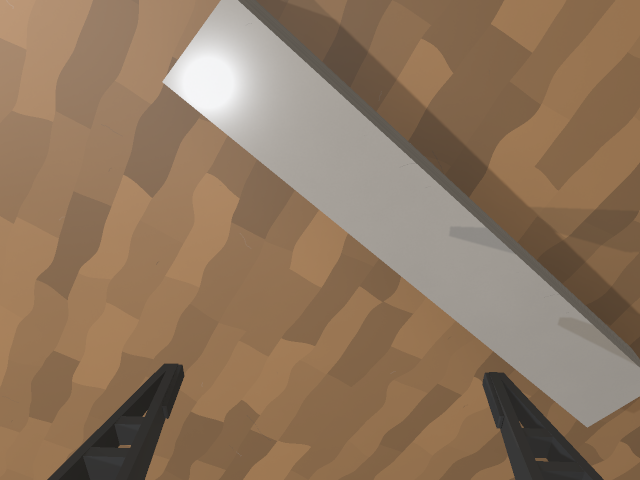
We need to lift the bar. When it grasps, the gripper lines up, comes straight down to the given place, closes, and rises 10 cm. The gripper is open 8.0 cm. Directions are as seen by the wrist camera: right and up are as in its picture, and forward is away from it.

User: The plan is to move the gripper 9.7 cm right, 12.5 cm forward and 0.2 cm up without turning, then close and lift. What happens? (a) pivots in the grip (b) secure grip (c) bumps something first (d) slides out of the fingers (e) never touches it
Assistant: a

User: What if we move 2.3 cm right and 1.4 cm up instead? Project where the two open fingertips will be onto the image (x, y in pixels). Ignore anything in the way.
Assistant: (267, 317) and (568, 324)

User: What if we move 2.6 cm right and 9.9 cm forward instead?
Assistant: (296, 316) and (471, 320)

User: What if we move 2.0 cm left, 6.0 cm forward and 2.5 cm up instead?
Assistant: (172, 265) and (381, 270)

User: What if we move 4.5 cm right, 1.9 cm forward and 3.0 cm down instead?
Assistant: (345, 453) and (612, 461)

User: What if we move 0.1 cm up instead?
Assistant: (183, 364) and (483, 372)

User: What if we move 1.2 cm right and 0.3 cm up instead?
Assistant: (229, 357) and (529, 365)

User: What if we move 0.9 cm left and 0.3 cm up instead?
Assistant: (148, 358) and (447, 366)
